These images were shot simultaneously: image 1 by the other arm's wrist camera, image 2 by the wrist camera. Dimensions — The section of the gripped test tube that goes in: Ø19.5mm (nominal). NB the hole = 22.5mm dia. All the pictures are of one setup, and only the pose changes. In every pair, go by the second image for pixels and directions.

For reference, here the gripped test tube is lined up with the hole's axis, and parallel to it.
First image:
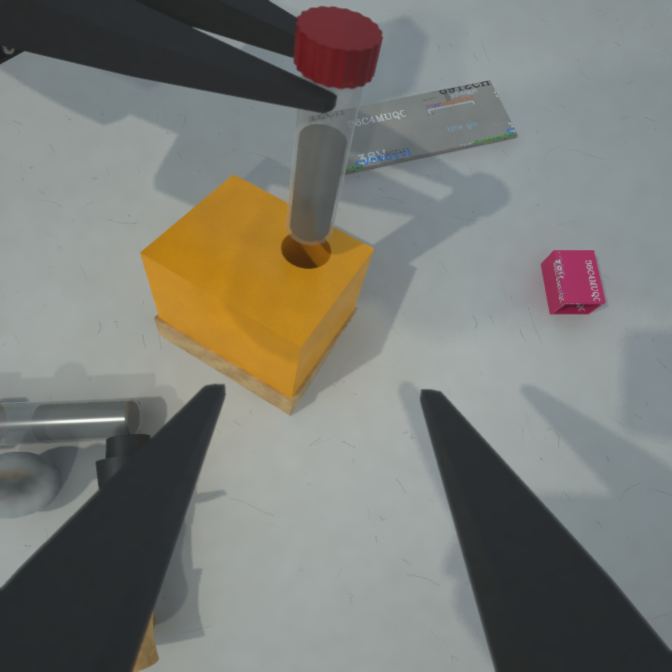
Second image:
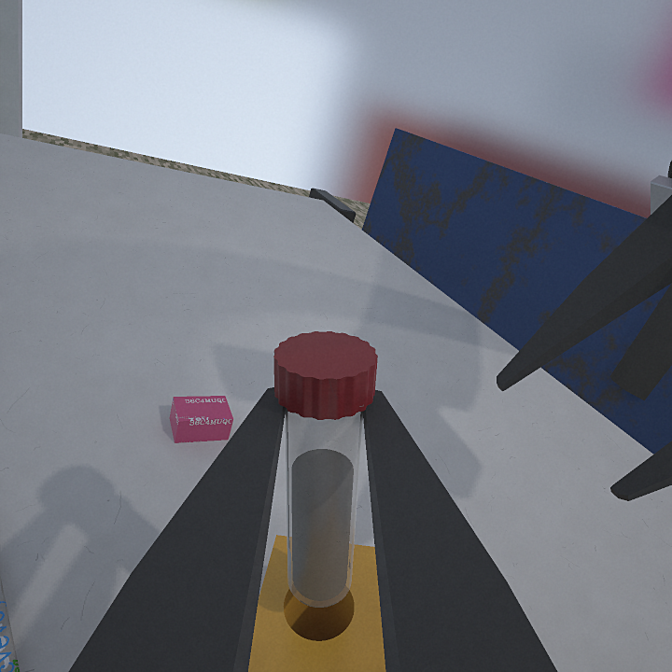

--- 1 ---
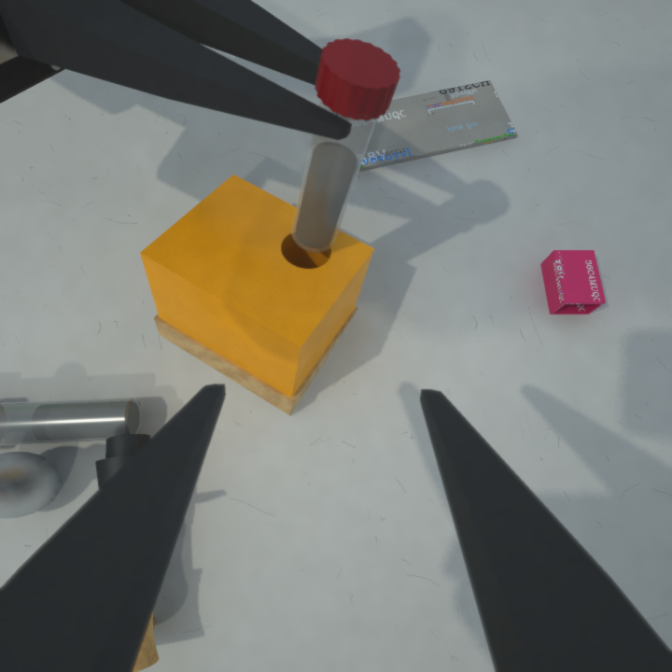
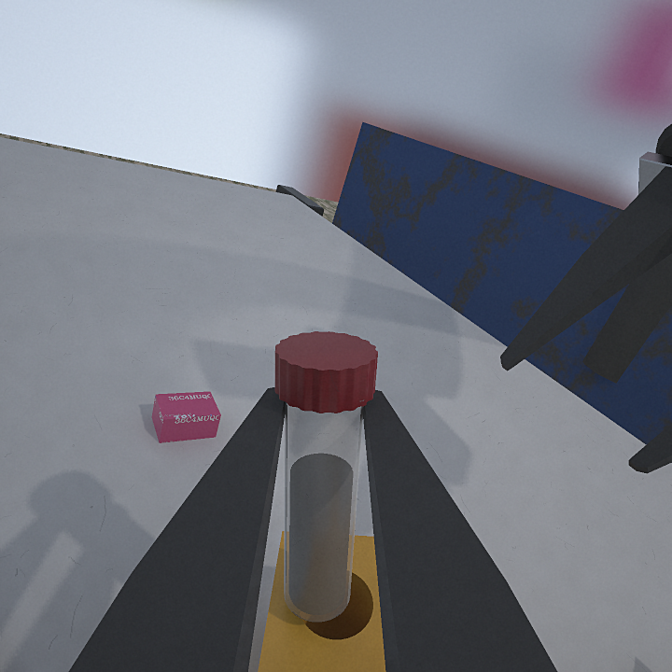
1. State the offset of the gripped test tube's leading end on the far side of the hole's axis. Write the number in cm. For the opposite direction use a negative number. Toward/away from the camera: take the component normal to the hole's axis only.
-0.02

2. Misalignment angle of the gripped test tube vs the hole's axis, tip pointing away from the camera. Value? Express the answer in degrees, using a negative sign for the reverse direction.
-5

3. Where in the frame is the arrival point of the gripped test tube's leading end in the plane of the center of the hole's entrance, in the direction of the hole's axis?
[316, 601]

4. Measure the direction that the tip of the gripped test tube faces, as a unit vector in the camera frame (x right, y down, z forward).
[-0.04, 0.94, 0.34]

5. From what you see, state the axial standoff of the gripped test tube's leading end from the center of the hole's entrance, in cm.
0.32 cm

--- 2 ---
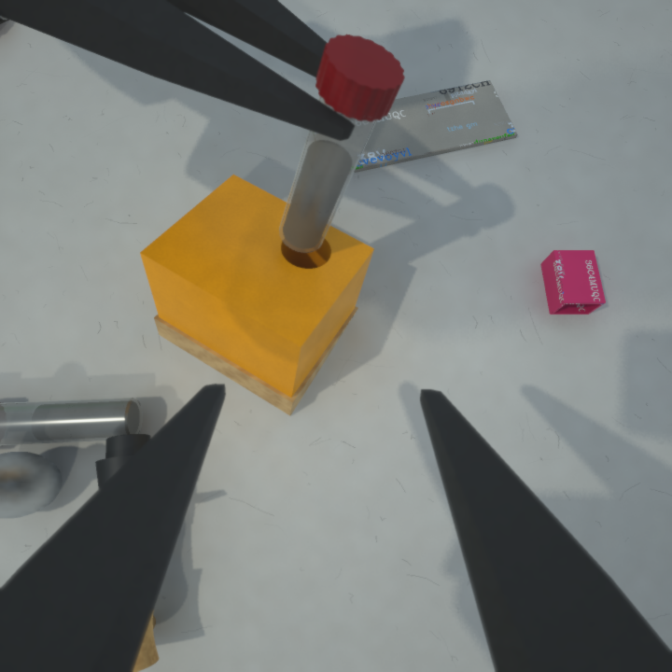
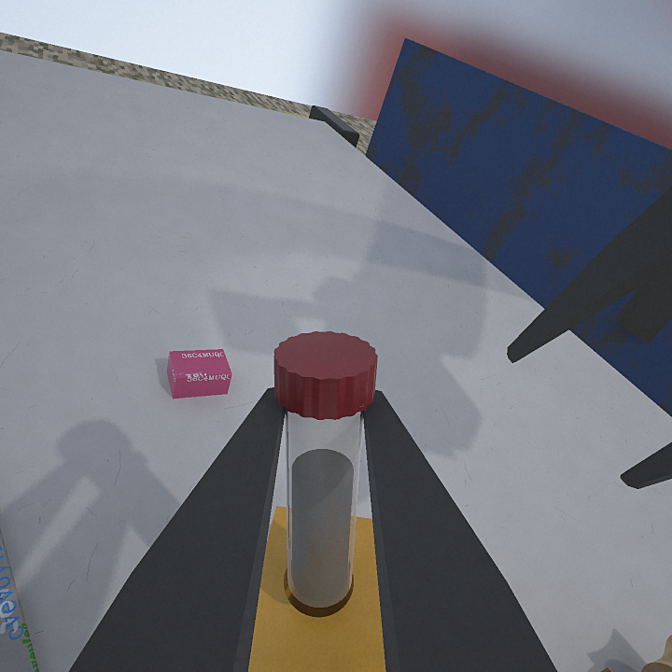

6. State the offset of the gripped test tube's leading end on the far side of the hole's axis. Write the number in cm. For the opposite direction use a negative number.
-0.33

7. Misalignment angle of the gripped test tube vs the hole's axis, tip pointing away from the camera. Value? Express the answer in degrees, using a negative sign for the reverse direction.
-9

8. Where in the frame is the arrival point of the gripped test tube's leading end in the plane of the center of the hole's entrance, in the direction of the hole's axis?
[319, 590]

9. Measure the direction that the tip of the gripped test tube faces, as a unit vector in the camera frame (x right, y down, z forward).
[-0.03, 0.91, 0.42]

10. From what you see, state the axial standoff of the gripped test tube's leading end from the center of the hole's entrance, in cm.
0.67 cm

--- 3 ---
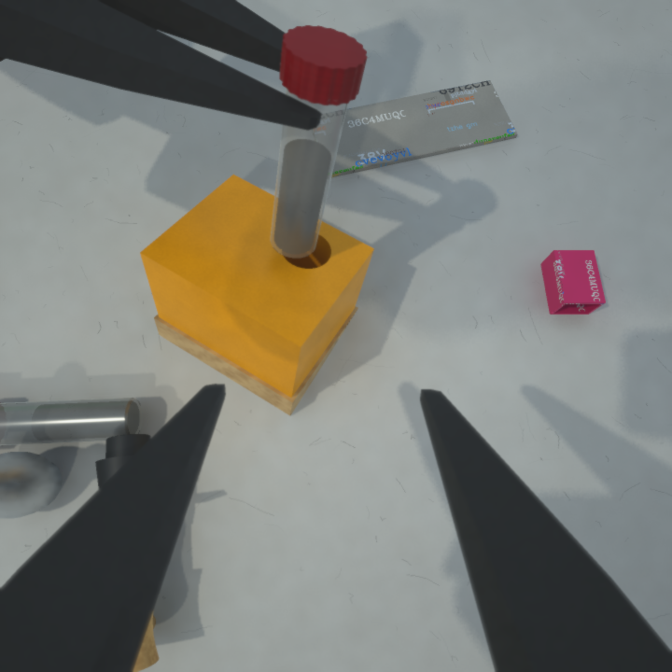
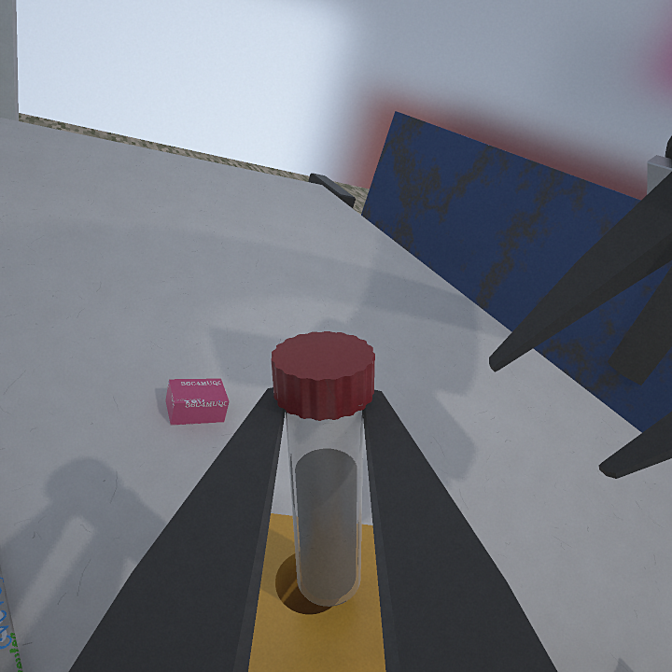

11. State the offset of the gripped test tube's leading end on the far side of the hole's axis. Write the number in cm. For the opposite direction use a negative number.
-0.43

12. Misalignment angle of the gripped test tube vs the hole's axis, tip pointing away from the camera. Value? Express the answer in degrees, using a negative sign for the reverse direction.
-1

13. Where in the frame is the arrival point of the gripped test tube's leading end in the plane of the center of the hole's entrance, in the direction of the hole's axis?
[328, 593]

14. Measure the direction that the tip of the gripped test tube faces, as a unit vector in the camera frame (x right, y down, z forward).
[0.02, 0.90, 0.43]

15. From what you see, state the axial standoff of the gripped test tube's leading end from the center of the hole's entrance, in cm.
0.71 cm

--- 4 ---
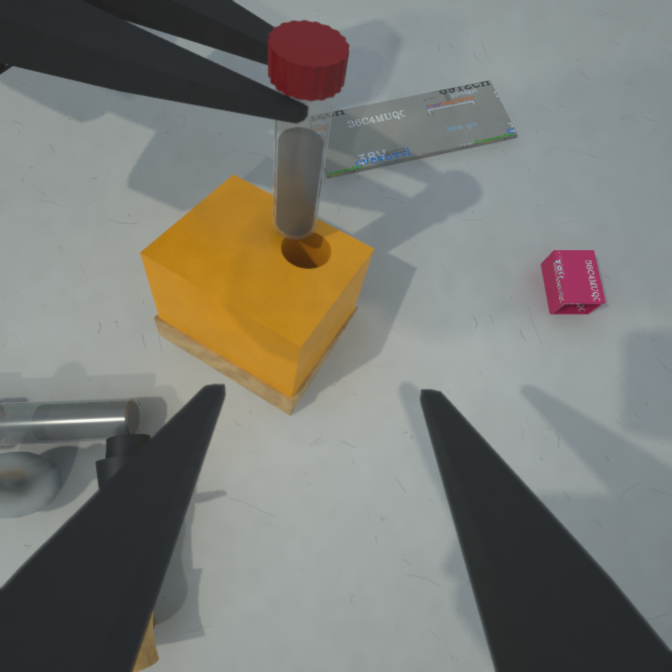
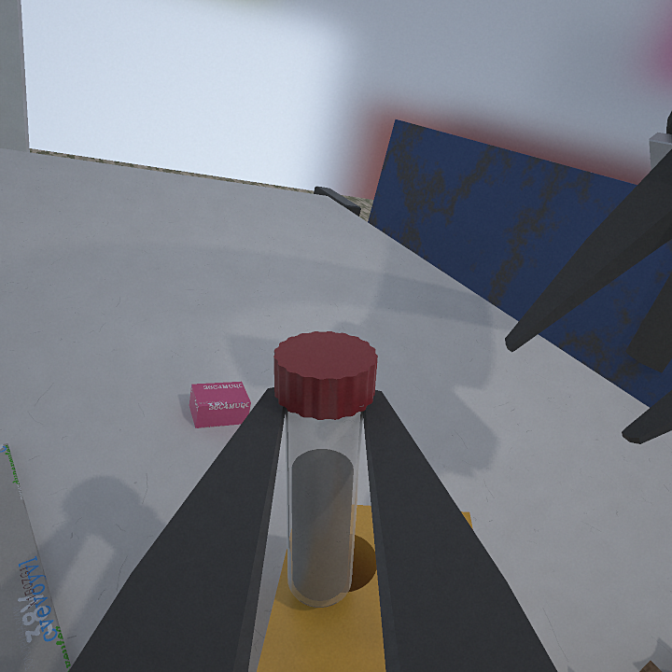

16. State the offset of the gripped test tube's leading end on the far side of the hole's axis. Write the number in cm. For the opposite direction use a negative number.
-0.93

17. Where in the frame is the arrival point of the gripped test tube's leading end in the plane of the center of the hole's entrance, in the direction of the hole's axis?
[320, 588]

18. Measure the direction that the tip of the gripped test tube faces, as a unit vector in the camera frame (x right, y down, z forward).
[-0.03, 0.91, 0.42]

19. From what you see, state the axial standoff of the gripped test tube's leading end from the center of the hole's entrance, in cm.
0.41 cm

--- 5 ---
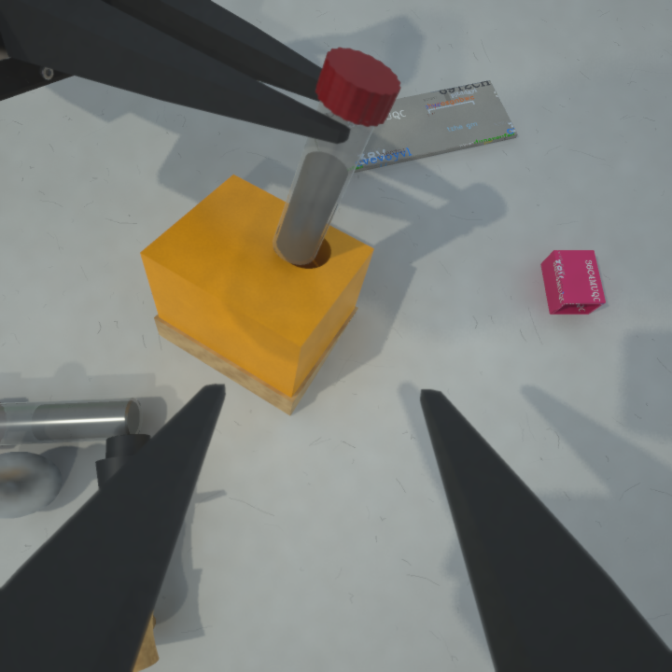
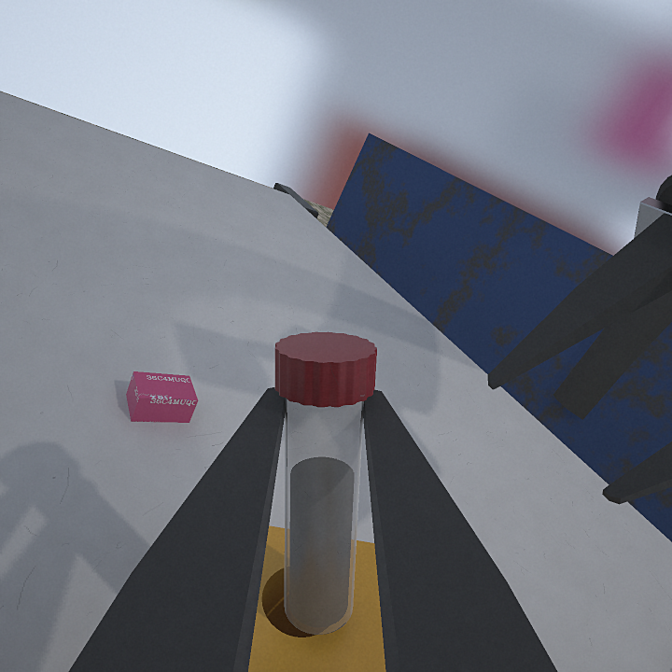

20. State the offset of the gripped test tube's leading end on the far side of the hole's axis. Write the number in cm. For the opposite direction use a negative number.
-0.27

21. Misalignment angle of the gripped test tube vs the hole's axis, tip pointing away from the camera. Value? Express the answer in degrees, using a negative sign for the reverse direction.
-7

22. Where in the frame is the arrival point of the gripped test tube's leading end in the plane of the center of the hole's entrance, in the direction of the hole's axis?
[317, 612]

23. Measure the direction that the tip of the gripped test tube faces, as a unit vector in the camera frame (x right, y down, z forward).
[-0.03, 0.96, 0.27]

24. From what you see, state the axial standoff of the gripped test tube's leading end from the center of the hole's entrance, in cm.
0.24 cm
